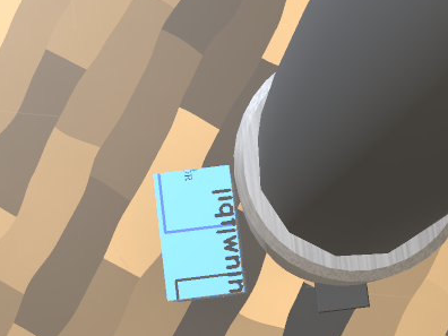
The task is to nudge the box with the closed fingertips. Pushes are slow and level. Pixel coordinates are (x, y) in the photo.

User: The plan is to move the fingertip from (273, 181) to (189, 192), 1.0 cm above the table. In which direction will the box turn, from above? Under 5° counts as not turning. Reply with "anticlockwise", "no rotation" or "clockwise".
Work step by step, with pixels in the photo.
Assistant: In the photo, it goes mostly left.
The center of mass is at (203, 237).
The push's line passes above the center of mass.
Pushing left, above the center of mass, turns it counterclockwise.
Answer: anticlockwise
